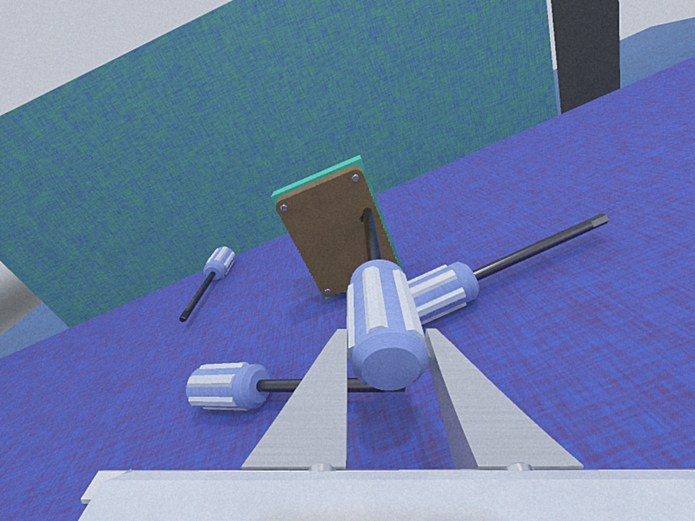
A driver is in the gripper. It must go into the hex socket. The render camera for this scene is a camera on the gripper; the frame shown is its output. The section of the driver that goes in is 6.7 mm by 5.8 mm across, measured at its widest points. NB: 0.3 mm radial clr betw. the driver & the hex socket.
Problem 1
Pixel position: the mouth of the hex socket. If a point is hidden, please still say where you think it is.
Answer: (365, 218)

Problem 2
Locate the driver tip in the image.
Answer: (367, 211)

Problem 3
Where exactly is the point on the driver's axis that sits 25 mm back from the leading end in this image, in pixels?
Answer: (369, 226)

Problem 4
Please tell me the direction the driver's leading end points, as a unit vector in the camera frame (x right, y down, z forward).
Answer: [0.00, -0.48, 0.88]

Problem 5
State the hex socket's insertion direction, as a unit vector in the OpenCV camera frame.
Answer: [-0.04, -0.46, 0.89]

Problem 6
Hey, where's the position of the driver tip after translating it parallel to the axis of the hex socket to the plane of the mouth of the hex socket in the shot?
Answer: (367, 211)

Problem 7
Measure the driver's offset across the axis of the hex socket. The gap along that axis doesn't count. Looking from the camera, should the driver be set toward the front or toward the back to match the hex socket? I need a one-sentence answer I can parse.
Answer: It should be set toward the back.

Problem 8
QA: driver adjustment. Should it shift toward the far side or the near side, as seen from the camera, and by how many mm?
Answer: Far side, 4.9 mm

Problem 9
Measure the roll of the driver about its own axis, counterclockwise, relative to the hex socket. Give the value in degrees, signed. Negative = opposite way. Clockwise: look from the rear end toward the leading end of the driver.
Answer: -9

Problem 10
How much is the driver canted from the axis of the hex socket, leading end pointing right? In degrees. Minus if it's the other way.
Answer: +2

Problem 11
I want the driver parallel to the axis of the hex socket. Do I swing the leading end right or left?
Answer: Left

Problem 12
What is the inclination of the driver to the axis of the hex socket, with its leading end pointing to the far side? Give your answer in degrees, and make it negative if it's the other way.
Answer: 0
